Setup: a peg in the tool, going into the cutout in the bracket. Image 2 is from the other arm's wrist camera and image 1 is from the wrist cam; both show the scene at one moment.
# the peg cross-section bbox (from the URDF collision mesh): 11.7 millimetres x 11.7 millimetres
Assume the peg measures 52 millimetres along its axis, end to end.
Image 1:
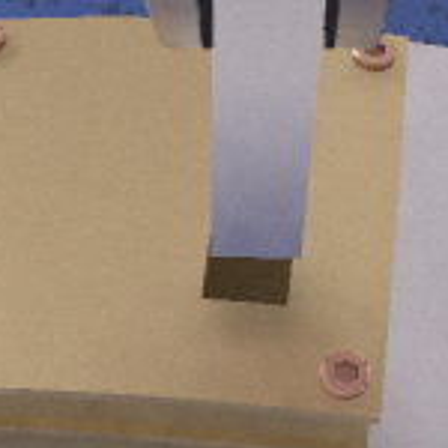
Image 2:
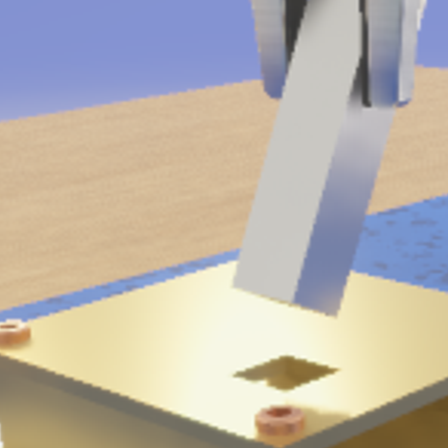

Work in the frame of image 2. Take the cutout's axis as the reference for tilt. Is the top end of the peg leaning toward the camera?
No
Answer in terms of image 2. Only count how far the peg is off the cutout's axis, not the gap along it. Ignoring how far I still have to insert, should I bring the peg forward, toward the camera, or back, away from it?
I should bring it back.
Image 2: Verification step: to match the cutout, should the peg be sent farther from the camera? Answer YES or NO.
YES
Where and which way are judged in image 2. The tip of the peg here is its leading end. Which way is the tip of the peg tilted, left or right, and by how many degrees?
Left, 18.7 degrees
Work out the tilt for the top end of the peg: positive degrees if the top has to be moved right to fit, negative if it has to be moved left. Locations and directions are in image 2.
-18.7°
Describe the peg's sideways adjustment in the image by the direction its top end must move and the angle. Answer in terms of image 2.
Left, 18.7°
